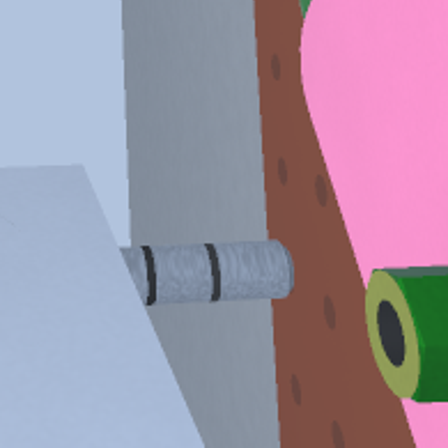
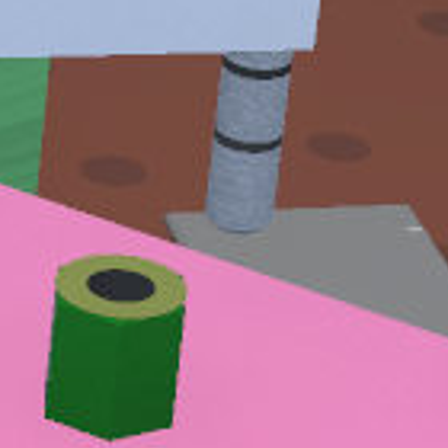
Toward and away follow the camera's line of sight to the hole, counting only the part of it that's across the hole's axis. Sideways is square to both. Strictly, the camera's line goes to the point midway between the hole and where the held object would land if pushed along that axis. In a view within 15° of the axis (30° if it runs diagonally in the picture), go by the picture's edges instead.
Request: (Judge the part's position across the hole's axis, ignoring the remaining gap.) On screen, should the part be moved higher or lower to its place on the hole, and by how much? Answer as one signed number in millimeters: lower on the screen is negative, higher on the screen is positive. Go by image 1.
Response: -7 mm
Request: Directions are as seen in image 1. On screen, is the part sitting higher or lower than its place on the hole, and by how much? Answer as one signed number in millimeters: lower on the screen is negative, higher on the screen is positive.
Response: +7 mm
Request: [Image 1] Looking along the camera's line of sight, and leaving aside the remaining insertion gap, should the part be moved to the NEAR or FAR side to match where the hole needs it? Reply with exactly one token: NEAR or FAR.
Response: NEAR
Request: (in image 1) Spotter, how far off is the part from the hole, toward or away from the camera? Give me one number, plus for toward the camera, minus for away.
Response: -7 mm
